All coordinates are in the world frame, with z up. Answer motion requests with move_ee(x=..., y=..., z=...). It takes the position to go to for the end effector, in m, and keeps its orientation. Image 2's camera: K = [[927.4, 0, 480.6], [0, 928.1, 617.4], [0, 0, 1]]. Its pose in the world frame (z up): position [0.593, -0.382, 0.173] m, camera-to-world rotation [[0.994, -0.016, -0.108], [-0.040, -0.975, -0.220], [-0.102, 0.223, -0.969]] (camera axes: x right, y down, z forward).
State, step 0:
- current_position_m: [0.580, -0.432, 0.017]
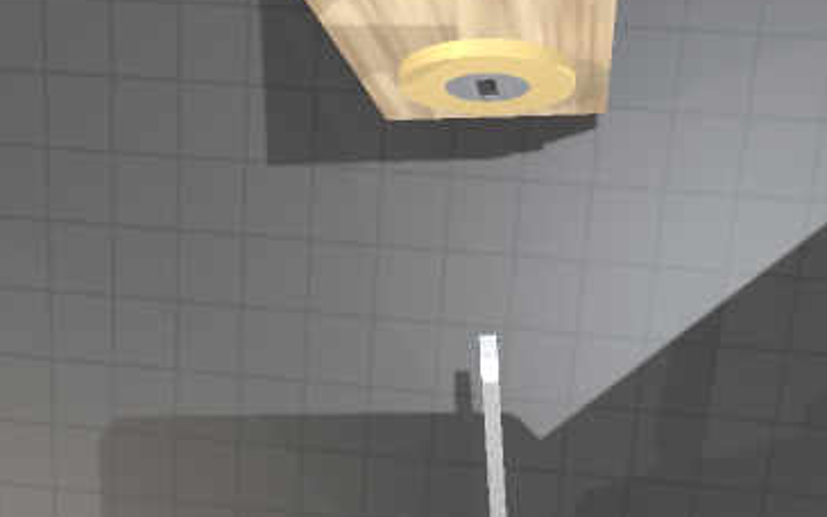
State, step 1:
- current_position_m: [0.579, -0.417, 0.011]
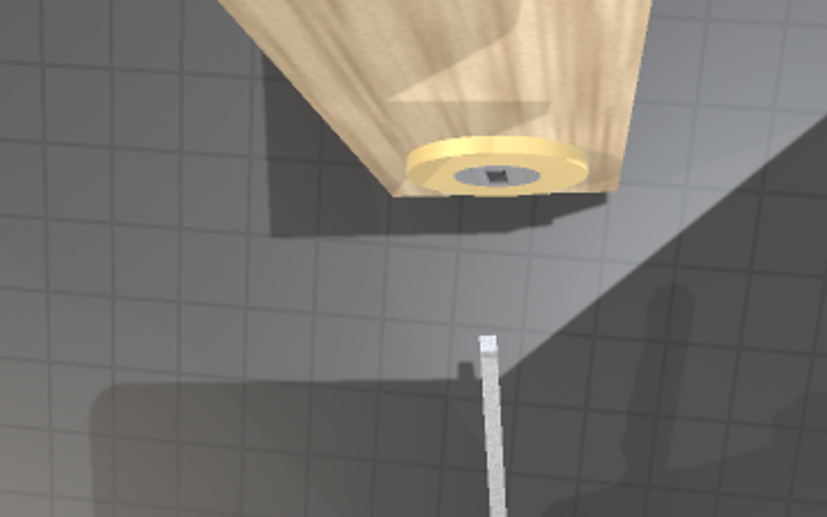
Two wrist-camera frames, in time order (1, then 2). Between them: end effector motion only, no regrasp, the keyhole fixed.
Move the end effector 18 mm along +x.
move_ee(x=0.597, y=-0.417, z=0.011)
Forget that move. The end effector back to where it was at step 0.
move_ee(x=0.580, y=-0.432, z=0.017)
